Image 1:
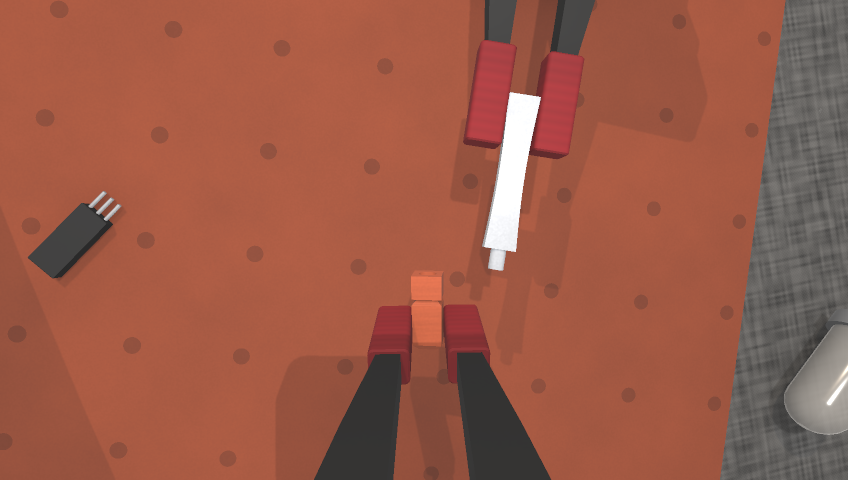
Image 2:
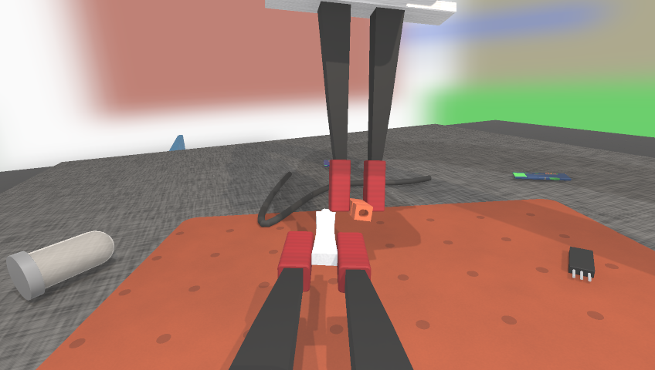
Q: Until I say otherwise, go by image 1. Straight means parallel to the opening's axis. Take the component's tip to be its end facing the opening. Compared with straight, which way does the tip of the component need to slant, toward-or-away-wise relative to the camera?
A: Away from the camera
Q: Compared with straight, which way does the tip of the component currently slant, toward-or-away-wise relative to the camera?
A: Toward the camera
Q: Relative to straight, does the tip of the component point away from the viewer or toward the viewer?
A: toward
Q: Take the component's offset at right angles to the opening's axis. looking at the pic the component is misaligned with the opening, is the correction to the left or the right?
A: to the left
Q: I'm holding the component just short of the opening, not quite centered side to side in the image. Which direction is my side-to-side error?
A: Rightward.
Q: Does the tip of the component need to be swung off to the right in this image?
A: Yes.
